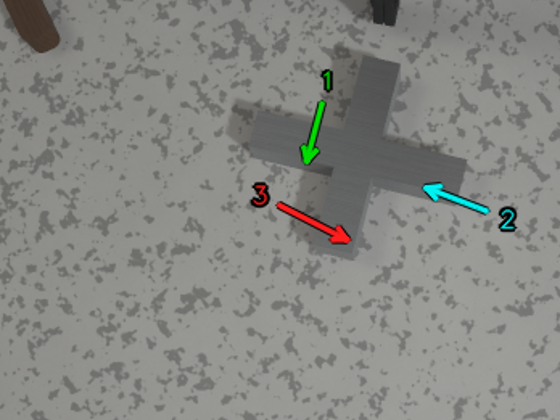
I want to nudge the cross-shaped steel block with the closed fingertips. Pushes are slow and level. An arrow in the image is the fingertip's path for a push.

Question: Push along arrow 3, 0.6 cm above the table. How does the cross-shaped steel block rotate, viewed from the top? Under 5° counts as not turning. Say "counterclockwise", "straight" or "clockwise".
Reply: counterclockwise

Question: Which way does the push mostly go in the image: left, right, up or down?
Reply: right

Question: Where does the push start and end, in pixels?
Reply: From (279, 205) to (346, 239)
